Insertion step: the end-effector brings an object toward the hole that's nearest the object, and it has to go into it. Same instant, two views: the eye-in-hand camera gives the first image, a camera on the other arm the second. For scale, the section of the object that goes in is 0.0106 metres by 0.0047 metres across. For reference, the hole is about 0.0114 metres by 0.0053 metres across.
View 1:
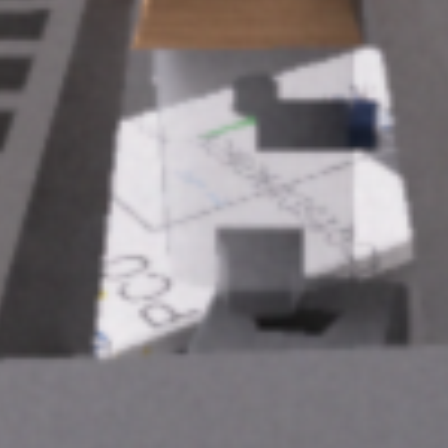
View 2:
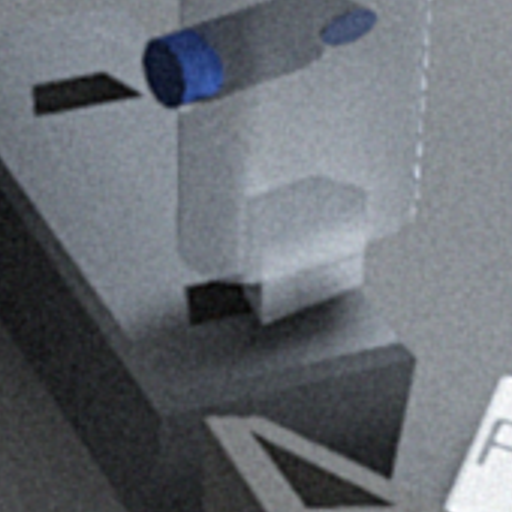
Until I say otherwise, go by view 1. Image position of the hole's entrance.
(292, 320)
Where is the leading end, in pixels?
(261, 302)
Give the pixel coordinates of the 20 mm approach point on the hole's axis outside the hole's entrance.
(287, 165)
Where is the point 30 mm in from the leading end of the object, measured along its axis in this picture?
(254, 86)
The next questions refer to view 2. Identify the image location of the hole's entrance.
(237, 295)
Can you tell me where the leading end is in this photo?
(294, 294)
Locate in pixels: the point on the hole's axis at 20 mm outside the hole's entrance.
(266, 97)
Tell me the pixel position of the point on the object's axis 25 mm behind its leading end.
(304, 26)
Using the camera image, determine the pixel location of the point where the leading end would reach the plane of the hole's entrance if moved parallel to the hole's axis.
(293, 299)
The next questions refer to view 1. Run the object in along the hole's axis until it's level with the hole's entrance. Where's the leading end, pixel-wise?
(261, 307)
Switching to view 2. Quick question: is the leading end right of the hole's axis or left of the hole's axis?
Right
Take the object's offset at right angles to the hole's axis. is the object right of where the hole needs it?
yes
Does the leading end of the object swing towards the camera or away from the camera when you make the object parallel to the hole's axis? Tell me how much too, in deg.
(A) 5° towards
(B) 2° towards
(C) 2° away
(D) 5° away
D
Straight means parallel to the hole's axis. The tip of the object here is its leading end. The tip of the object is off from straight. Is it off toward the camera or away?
toward
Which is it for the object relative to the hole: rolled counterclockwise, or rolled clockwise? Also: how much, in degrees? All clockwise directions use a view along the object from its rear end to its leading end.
Counterclockwise, 10°
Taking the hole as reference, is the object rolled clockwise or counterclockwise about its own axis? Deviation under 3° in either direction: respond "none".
Counterclockwise
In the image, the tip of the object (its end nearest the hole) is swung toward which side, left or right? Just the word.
right
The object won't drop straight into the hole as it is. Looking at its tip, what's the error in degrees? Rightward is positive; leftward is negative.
+6°
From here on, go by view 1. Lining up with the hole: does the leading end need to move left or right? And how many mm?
Right, 4 mm
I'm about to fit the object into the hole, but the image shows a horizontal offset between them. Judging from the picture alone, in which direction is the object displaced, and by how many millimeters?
Left, 4 mm.
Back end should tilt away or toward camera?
away
